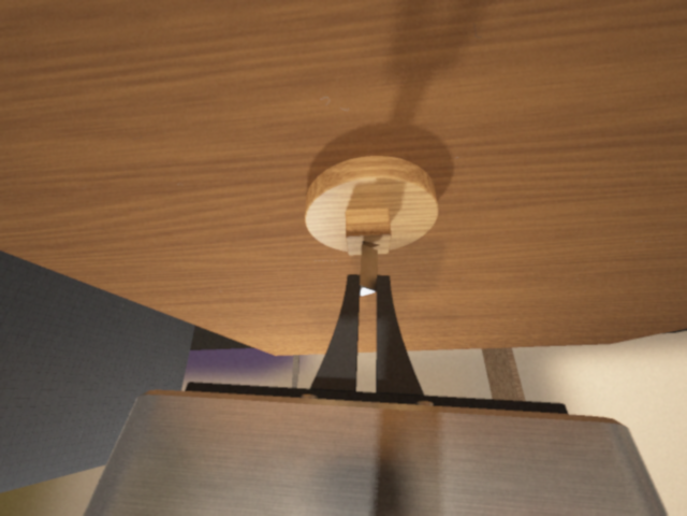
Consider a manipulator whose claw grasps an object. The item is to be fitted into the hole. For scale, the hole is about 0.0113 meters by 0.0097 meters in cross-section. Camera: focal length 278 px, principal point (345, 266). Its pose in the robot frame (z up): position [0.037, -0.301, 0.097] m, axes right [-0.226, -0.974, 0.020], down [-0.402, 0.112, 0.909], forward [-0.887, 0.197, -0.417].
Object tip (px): (367, 249)
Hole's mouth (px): (368, 245)
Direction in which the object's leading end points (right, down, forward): [0.06, -0.81, 0.58]
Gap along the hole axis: 2.4 mm
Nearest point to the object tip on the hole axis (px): (368, 249)
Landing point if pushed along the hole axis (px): (366, 245)
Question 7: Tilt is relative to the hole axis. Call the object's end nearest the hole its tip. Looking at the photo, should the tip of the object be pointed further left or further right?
It should be pointed further left.
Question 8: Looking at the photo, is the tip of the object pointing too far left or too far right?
It's pointing too far right.
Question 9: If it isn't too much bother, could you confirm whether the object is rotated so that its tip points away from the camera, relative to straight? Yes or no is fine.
Yes
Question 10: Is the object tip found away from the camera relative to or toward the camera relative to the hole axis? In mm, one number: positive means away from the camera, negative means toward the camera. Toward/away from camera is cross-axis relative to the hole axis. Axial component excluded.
-0.7
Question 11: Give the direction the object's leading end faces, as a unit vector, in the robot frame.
[-0.21, -0.04, -0.98]
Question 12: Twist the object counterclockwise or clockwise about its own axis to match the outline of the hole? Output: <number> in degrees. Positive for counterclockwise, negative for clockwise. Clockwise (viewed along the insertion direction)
0
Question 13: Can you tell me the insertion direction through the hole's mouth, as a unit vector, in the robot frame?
[0.00, 0.00, -1.00]
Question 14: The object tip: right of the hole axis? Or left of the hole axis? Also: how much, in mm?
0.9 mm left
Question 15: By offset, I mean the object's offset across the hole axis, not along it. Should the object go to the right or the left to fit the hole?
It should go to the right.
